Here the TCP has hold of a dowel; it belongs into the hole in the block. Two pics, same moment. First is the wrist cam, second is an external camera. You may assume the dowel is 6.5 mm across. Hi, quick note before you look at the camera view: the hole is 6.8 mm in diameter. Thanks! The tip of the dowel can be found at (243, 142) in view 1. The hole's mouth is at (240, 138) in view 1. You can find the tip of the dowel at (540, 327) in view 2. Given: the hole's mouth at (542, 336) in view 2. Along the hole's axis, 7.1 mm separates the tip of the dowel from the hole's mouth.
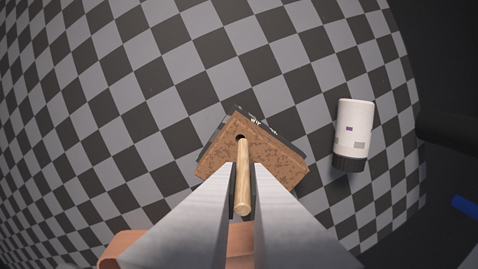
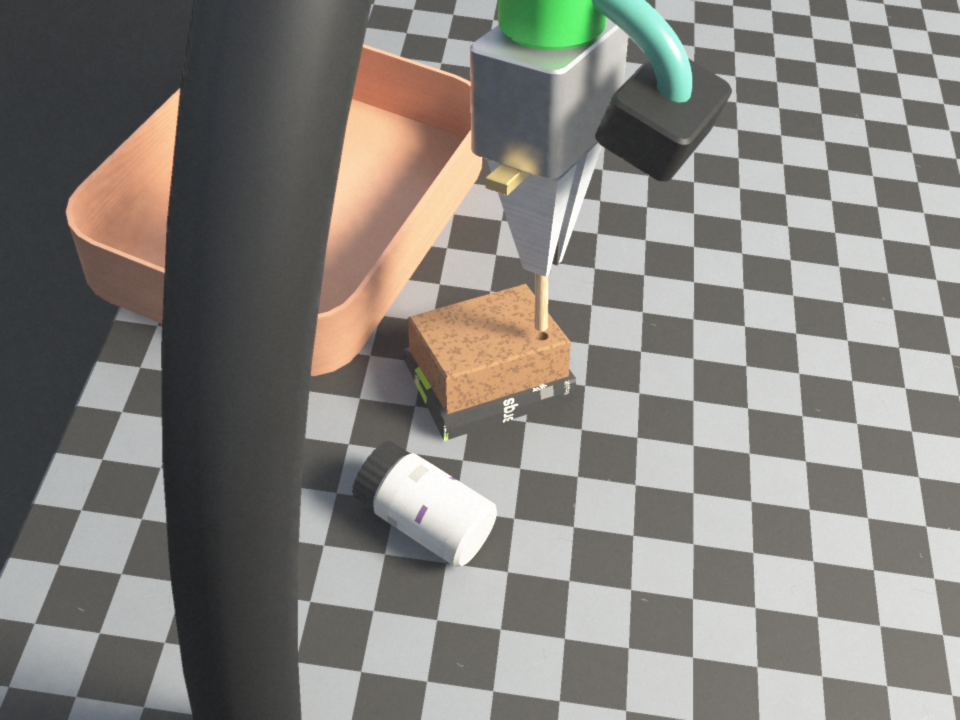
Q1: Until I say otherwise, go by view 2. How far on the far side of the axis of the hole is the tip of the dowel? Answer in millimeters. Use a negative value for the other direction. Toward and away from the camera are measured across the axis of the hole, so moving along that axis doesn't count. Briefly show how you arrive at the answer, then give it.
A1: View 2: tip at (540, 327), hole at (542, 336)
View 1: tip at (243, 142), hole at (240, 138)
Let g be the gap along the axis, d the offset away from view 2's camera, and s the offset to the right in view 2
s ≈ -0.8 mm
In view 2 it looks 4.2 mm out along the axis: 0.76 g + 0.65 d = 4.2
In view 1 it looks 2.0 mm across the axis (right is positive): -0.86 d - 0.52 s = 2.0
Solving: g = 7.1 mm, d = -1.8 mm
Final answer: -1.8

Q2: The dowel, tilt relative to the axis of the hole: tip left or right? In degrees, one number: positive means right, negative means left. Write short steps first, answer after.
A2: Tip at (540, 327)
30 mm back along its center line: (541, 281)
If it were straight, that would be at (542, 281)
The difference has a component of 1.3 px left
At about 2.04 px/mm, that's 1.3 / 2.04 = 0.6 mm
Its back end leans asin(0.6 / 30) = 1° that way, so its tip points right
Final answer: 1
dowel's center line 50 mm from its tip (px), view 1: (242, 187)
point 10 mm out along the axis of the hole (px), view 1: (239, 144)
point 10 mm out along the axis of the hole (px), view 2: (542, 321)
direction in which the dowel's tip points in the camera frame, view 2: [0.03, 0.74, 0.67]
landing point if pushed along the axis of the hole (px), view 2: (540, 338)
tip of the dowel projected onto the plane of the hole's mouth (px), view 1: (243, 138)
